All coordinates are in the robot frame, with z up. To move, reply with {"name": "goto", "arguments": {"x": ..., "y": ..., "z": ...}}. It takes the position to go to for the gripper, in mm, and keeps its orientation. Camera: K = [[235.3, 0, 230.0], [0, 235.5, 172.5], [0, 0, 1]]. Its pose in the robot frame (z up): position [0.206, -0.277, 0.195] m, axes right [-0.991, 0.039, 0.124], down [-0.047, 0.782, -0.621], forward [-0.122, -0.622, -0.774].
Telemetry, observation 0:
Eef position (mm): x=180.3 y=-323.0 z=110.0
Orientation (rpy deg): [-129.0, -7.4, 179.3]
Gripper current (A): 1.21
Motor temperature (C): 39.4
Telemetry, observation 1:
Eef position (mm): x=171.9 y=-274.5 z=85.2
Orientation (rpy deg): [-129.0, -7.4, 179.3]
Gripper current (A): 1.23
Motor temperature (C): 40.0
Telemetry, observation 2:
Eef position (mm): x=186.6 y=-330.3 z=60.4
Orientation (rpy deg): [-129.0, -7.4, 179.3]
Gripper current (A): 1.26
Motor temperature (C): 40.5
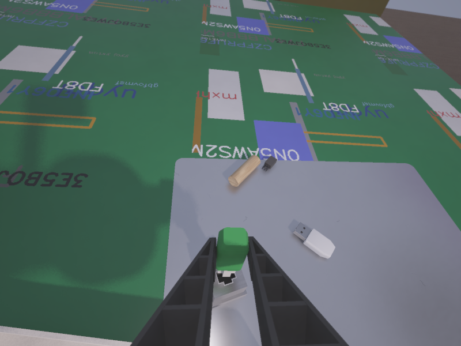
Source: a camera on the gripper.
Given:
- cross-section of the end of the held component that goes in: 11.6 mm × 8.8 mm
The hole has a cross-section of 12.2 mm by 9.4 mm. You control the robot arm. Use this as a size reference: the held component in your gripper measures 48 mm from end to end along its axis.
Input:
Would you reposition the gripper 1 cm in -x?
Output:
{"name": "goto", "arguments": {"x": 176.6, "y": -330.3, "z": 60.4}}
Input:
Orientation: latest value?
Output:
[-129.0, -7.4, 179.3]
